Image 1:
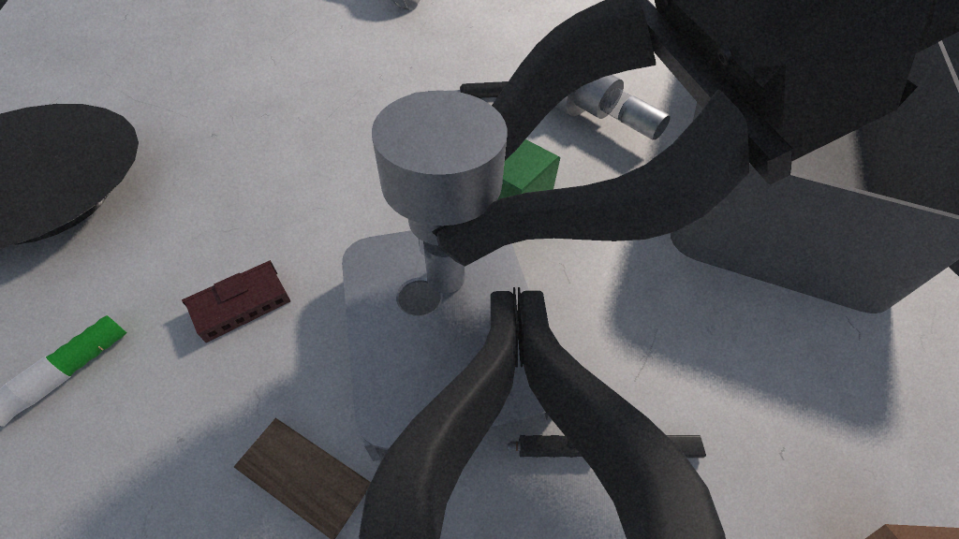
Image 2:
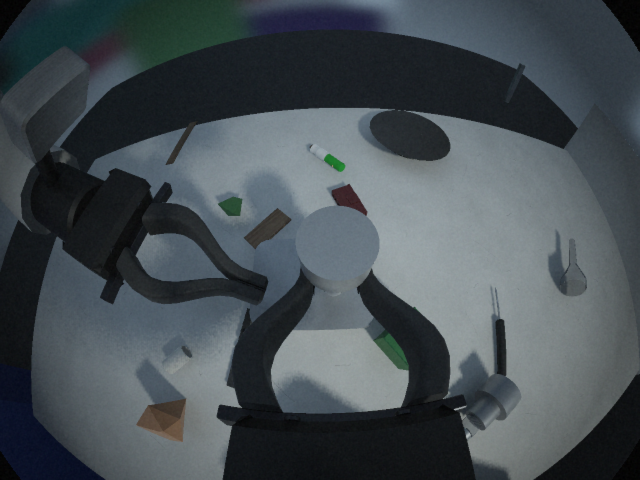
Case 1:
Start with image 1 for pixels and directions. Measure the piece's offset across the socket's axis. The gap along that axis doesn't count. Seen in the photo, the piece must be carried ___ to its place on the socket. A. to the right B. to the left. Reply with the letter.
B

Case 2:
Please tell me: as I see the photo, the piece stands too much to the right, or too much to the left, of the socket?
Too much to the right

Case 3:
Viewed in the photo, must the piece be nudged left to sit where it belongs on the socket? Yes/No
Yes

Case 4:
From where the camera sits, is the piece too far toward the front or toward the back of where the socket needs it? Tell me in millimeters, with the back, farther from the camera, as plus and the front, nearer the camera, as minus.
+8.0 mm
